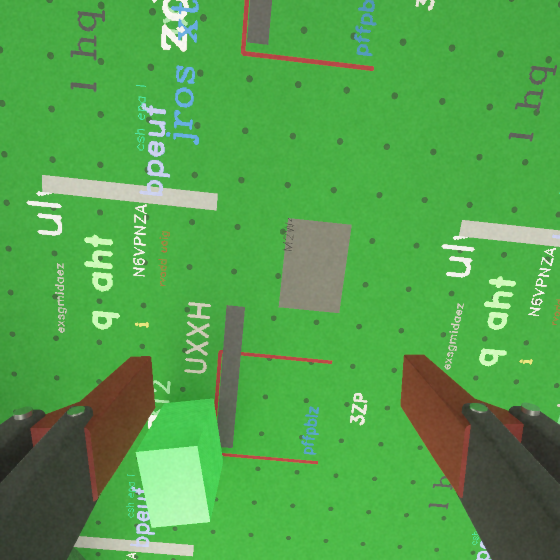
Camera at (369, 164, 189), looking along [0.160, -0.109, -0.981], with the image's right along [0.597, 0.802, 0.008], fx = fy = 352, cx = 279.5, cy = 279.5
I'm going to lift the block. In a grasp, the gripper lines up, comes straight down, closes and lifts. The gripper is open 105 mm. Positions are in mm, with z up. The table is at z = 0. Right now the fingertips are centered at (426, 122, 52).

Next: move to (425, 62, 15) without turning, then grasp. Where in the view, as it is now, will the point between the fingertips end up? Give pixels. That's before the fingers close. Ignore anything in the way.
(188, 409)

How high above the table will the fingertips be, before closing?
15 mm

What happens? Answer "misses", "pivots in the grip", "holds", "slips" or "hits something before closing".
holds
